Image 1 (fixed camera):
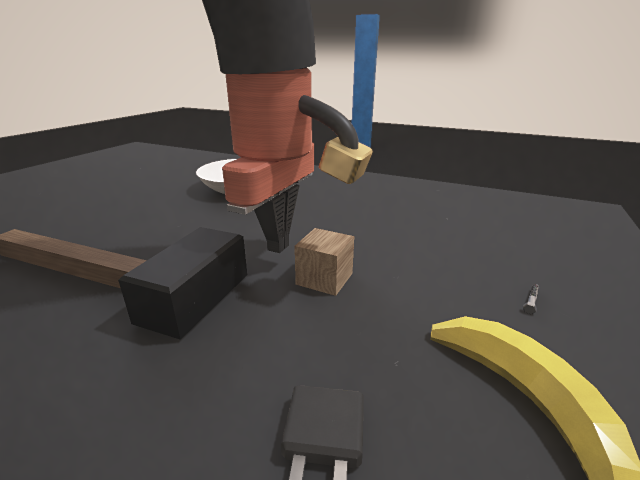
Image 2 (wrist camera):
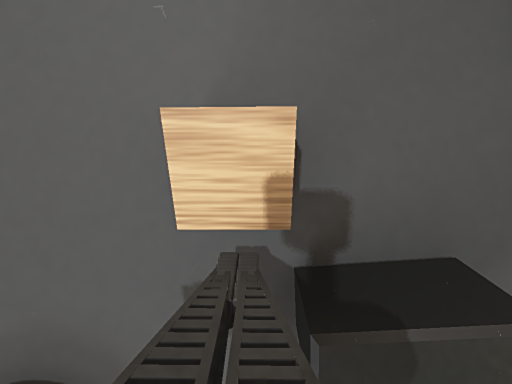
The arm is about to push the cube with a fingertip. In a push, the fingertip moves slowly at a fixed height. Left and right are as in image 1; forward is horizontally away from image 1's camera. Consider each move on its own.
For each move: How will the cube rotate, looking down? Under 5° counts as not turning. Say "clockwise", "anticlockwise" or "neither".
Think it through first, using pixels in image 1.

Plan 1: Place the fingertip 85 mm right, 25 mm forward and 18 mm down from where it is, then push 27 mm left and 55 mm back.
Center of mass: (324, 260)
Path: (358, 251) to (335, 279)
Looking along the push, its line passes 13 mm left of the center of mass.
Pushing on the left turns it clockwise.
Answer: clockwise

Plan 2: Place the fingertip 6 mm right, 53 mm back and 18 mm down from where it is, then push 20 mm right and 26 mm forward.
Center of mass: (324, 260)
Path: (279, 293) to (302, 277)
Looking along the push, its line passes 15 mm left of the center of mass.
Pushing on the left turns it clockwise.
Answer: clockwise
